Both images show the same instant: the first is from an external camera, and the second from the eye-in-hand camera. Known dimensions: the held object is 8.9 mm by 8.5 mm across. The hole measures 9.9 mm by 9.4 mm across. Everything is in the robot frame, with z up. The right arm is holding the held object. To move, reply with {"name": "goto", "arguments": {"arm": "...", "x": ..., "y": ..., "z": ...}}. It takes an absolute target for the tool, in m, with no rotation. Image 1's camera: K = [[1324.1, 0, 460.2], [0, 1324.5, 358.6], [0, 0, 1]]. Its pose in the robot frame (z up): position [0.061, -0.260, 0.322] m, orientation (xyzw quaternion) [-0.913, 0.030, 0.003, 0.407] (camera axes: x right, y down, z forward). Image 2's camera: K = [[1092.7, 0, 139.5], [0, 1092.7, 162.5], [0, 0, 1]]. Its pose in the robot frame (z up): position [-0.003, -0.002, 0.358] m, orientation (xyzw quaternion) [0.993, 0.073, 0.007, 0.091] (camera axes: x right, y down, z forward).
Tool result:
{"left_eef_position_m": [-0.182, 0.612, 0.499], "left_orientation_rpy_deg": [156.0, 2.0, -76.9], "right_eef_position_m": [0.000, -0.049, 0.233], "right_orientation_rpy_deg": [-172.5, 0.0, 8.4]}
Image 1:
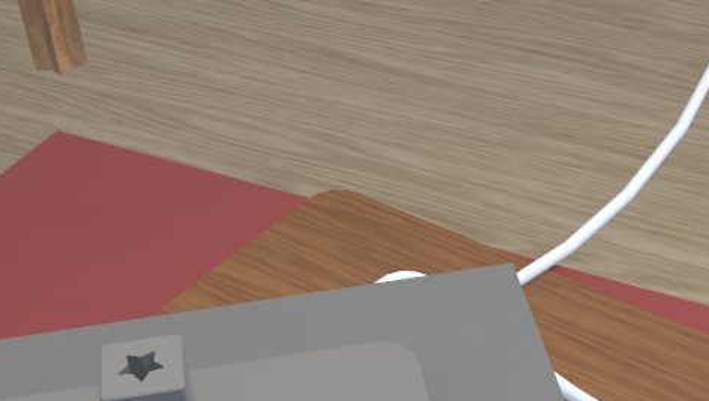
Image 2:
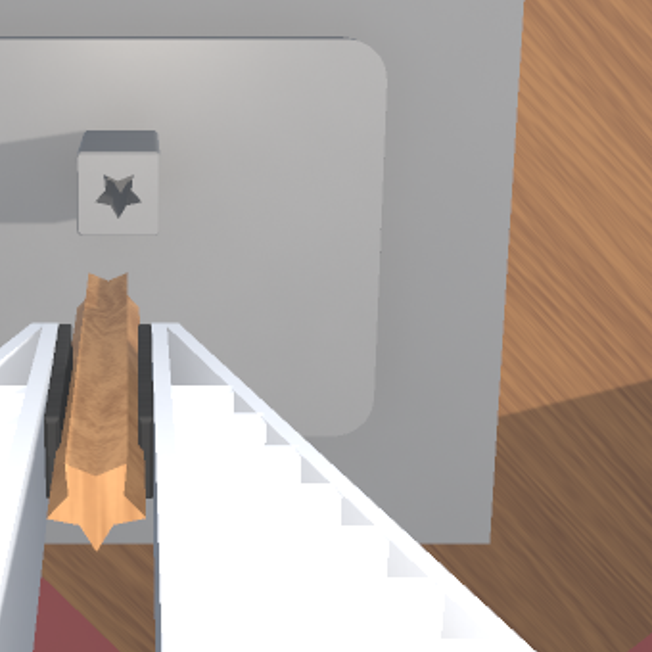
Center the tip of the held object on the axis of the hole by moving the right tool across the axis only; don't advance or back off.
{"name": "goto", "arguments": {"arm": "right", "x": 0.000, "y": -0.049, "z": 0.233}}
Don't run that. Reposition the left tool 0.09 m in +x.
{"name": "goto", "arguments": {"arm": "left", "x": -0.092, "y": 0.612, "z": 0.499}}
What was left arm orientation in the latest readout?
[156.0, 2.0, -76.9]
